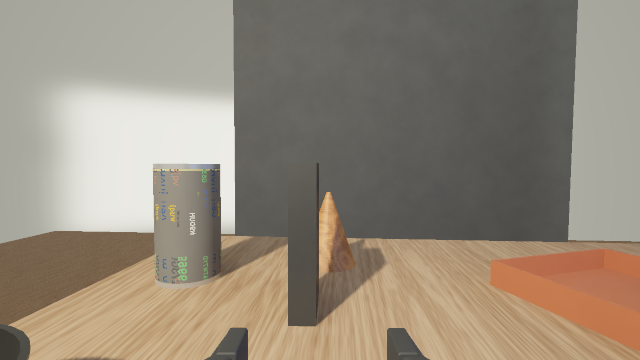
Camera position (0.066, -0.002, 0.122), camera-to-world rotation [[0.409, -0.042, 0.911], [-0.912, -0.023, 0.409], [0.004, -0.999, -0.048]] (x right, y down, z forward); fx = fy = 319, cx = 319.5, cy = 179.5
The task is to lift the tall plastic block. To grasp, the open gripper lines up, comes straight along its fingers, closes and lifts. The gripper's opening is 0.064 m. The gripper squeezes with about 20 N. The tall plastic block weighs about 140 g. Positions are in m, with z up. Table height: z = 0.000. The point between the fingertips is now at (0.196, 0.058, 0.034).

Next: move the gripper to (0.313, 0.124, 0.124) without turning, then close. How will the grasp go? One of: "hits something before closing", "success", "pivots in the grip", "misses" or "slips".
success
